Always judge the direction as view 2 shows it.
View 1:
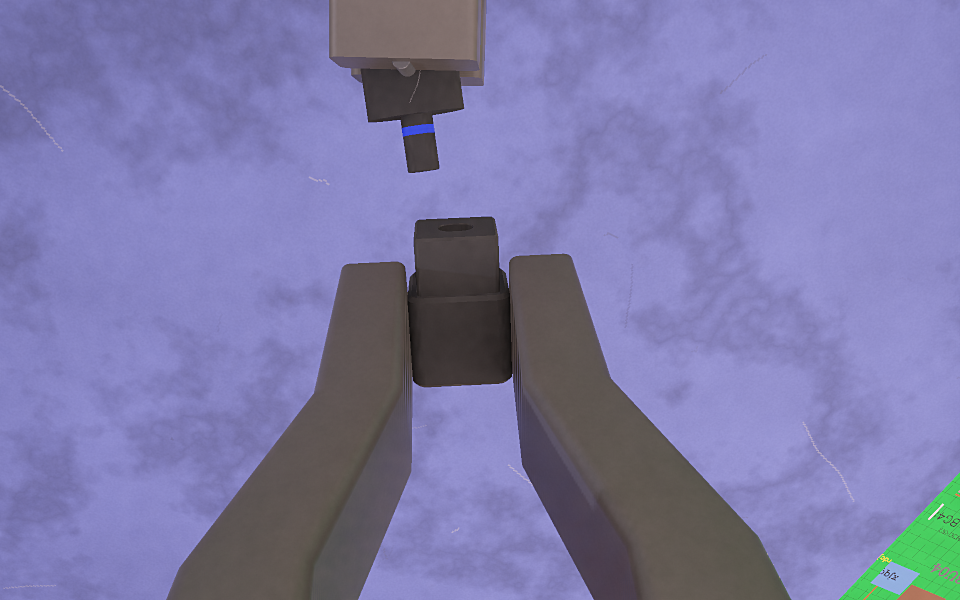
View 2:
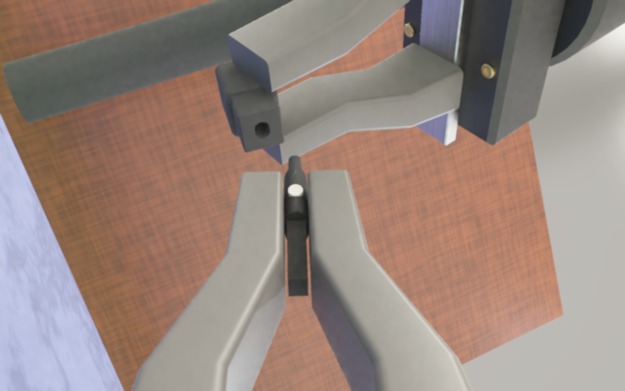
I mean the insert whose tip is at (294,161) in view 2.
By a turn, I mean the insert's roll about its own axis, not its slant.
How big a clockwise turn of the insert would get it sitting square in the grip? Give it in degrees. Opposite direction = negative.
0
